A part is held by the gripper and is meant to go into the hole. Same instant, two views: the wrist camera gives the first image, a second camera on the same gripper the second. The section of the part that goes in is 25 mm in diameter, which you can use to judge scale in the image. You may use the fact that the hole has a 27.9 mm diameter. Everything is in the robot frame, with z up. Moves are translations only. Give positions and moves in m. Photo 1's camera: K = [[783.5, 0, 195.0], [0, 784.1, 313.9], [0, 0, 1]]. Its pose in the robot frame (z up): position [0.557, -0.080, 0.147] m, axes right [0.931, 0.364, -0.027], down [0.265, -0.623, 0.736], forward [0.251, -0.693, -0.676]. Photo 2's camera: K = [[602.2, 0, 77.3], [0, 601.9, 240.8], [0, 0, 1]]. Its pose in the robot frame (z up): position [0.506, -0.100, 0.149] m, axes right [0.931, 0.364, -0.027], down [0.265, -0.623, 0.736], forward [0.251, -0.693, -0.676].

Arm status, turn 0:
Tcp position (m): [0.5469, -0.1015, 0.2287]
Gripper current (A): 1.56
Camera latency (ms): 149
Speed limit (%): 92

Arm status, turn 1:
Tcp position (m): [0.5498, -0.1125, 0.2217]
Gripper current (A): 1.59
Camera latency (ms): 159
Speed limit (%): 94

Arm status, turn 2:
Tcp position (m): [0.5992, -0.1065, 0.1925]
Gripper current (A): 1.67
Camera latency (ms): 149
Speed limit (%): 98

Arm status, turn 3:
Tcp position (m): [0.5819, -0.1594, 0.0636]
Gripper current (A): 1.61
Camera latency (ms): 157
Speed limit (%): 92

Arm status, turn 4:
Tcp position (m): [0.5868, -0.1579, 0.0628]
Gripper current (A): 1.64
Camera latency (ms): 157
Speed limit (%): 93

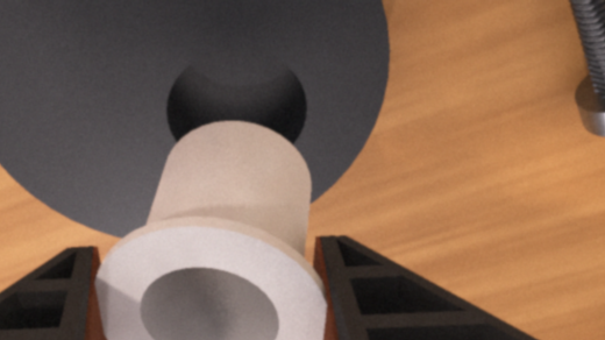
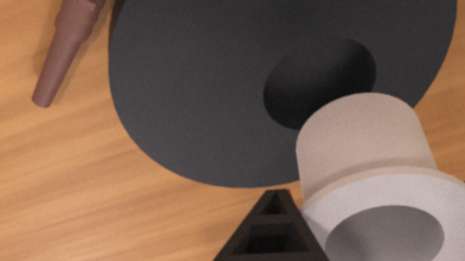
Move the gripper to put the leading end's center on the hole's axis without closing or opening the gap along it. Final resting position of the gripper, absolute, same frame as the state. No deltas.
[0.5890, -0.1625, 0.0628]

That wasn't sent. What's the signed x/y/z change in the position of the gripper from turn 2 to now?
[-0.0124, -0.0514, -0.1297]

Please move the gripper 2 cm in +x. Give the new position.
[0.6068, -0.1579, 0.0628]
